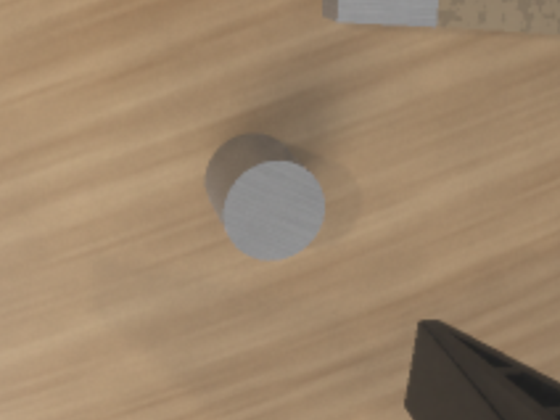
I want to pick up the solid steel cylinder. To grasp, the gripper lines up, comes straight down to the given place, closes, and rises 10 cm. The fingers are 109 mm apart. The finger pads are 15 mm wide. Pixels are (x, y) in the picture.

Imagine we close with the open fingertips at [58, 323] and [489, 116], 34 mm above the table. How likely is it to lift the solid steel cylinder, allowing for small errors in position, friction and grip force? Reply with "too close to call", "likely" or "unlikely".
unlikely
